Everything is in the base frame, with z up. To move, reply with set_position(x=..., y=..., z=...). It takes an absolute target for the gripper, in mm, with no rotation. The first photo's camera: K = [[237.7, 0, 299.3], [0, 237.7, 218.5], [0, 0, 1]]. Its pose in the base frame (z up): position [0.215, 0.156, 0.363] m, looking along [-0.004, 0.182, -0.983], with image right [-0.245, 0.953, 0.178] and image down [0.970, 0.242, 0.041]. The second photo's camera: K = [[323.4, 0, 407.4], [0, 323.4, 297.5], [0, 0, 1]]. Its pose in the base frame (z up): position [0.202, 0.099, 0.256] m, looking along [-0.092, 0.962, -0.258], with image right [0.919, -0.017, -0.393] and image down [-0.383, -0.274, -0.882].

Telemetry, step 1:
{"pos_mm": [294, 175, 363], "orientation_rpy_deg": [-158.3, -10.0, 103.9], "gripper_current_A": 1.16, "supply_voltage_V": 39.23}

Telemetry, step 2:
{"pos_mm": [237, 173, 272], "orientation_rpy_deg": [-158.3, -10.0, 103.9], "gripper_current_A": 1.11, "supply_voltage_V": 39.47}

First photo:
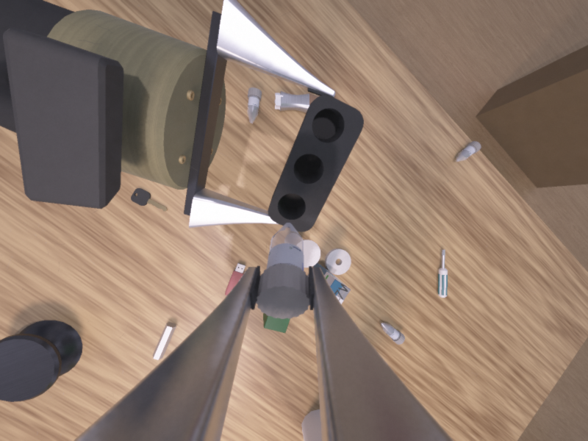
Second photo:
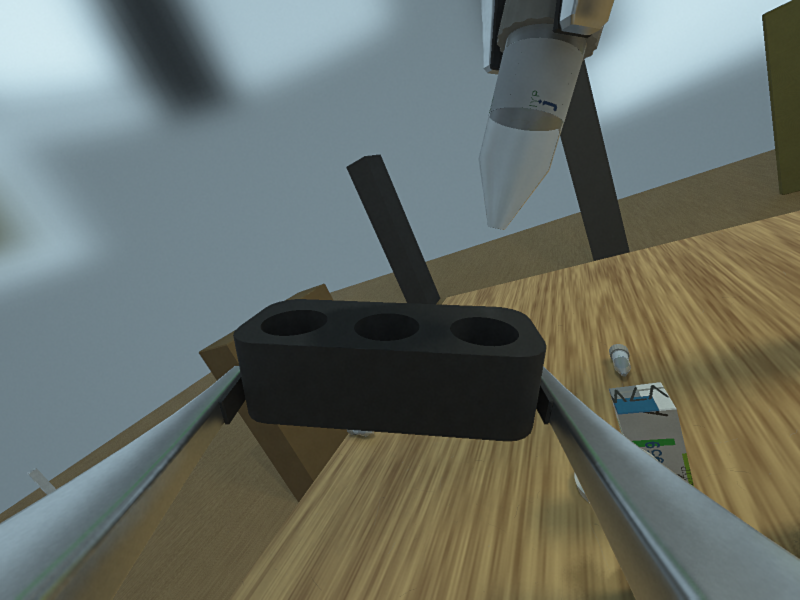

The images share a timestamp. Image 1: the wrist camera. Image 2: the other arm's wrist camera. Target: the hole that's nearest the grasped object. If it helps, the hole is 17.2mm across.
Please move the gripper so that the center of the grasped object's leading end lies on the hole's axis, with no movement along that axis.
set_position(x=237, y=174, z=272)
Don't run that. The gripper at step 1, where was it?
[294, 175, 363]
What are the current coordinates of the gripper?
[237, 173, 272]
